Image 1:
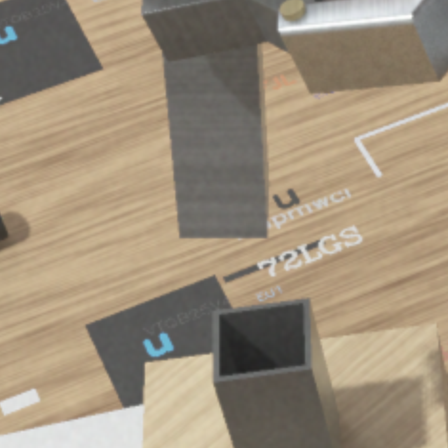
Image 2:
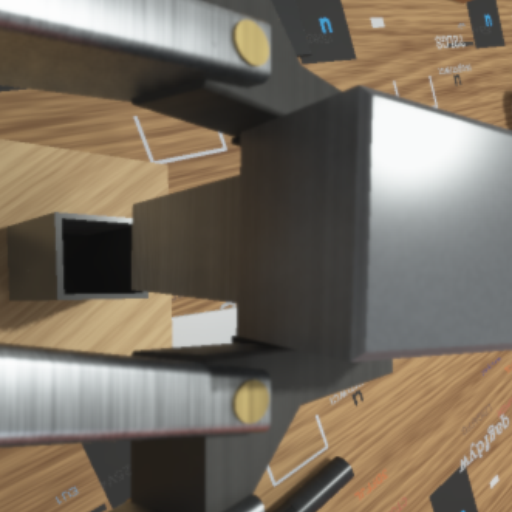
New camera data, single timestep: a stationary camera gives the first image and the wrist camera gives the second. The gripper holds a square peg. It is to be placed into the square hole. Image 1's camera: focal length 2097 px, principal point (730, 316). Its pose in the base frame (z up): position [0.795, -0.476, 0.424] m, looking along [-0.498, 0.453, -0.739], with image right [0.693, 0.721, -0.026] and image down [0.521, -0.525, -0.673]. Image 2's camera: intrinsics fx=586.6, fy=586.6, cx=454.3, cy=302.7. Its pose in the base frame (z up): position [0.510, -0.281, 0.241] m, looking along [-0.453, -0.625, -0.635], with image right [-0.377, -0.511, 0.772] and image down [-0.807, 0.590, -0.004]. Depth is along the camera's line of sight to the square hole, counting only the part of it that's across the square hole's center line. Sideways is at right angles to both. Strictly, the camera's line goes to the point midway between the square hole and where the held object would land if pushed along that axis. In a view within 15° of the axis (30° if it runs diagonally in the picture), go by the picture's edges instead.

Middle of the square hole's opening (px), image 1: (261, 339)
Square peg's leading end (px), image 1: (225, 210)
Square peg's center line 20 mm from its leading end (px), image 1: (219, 137)
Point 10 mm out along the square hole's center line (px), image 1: (253, 309)
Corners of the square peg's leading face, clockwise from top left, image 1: (183, 182), (269, 182), (267, 238), (179, 238)
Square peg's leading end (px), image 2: (177, 249)
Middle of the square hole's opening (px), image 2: (104, 257)
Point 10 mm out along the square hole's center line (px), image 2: (119, 255)
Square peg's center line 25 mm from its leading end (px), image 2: (219, 247)
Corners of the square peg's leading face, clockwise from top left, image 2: (132, 204), (219, 213), (217, 291), (131, 289)
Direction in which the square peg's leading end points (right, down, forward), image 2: [-0.67, -0.05, 0.74]
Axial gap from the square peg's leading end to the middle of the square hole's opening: 41.2 mm
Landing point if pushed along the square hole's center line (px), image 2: (104, 259)
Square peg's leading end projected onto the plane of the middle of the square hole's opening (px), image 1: (261, 337)
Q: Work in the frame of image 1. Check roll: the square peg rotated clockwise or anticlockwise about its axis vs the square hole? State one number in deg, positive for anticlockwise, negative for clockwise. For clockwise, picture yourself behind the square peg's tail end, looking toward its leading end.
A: -2
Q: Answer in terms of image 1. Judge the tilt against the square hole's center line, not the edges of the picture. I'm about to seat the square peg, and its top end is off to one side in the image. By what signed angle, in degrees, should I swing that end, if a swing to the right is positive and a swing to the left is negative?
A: -9°
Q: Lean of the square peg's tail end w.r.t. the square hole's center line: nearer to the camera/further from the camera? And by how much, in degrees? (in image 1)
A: 1 degree further
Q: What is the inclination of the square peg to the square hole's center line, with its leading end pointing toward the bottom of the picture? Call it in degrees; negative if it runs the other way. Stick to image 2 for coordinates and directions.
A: -1
